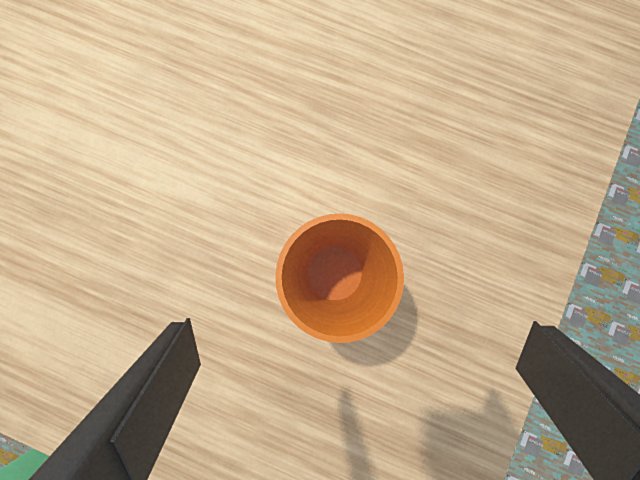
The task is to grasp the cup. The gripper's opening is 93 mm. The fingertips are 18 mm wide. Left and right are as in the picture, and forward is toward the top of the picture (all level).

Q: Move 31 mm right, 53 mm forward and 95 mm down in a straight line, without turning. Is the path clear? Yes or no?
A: No
